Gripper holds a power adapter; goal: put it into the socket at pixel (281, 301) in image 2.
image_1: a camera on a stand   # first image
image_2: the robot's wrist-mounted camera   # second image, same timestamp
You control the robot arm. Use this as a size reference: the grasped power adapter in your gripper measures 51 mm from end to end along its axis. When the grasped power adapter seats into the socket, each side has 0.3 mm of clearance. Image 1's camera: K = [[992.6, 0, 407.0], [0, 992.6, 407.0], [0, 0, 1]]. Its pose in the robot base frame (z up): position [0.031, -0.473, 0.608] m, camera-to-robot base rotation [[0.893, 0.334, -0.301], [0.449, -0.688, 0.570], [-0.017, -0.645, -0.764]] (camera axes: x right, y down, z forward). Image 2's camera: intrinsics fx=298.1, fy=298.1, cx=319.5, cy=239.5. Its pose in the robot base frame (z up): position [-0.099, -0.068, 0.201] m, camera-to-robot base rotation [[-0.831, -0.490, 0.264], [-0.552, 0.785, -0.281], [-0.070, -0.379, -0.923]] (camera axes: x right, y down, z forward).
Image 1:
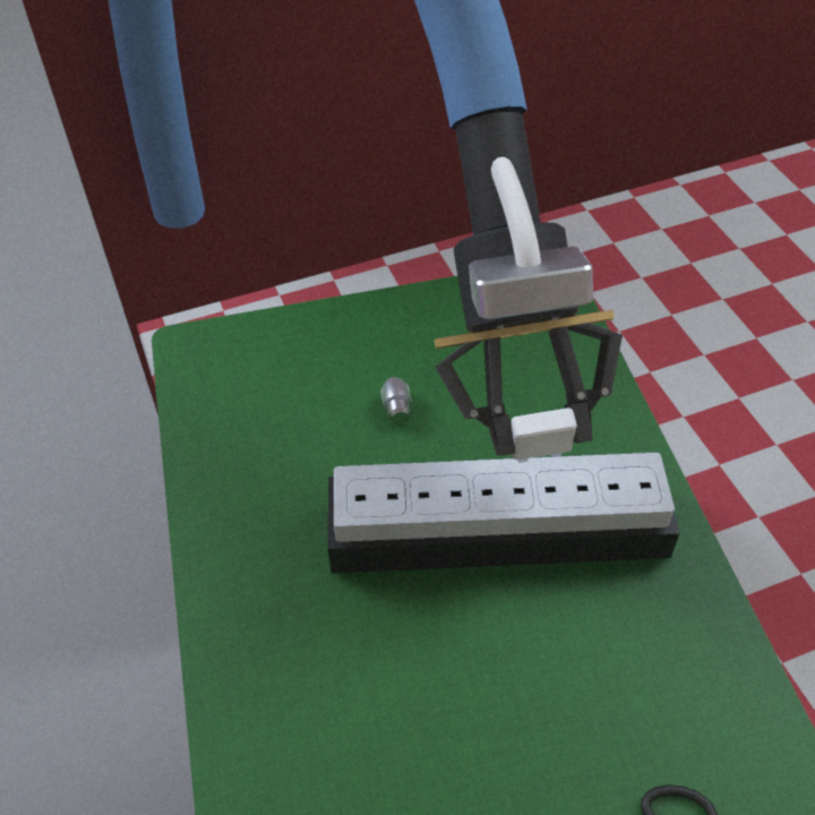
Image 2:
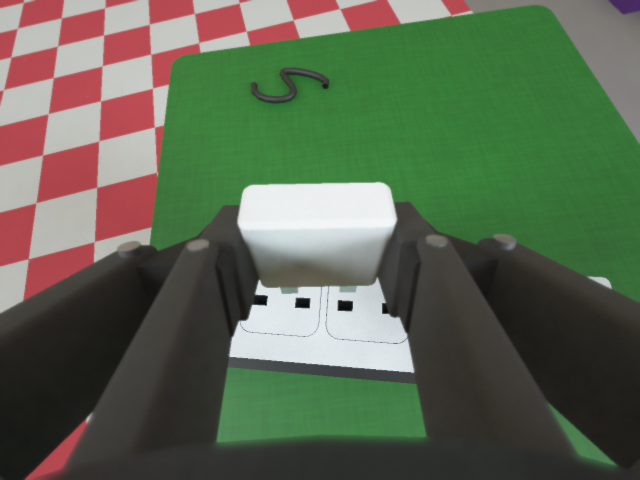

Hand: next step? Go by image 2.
Swing the power adapter's rear end 4 degrees to the left and 12 degrees toward the bottom of the picture, pivoting on its leading end. Twist it 6 degrees clockwise, as seen from its rear end. Move the power adapter 21.8 mm to the left and 2.3 mm toward the top of the picture. Then guide it straight in.
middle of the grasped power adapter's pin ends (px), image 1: (538, 457)
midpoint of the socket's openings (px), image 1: (566, 488)
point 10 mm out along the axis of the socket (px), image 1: (568, 480)
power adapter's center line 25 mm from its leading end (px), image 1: (541, 440)
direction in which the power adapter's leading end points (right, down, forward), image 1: [0.05, 0.47, 0.88]
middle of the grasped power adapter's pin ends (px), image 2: (318, 288)
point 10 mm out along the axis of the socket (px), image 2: (277, 297)
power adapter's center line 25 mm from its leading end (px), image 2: (318, 255)
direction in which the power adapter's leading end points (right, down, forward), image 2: [0.00, 0.56, 0.83]
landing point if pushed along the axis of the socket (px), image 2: (324, 305)
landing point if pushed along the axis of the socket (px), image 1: (534, 489)
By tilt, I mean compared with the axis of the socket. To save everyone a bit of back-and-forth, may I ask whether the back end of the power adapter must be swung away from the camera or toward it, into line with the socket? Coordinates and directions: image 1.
Away
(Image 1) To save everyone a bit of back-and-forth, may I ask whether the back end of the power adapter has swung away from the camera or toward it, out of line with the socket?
Toward
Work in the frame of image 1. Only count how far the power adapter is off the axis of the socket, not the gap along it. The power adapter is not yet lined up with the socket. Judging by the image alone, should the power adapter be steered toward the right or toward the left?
Toward the right
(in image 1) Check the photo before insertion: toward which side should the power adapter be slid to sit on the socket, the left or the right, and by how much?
The right, 21.3 mm
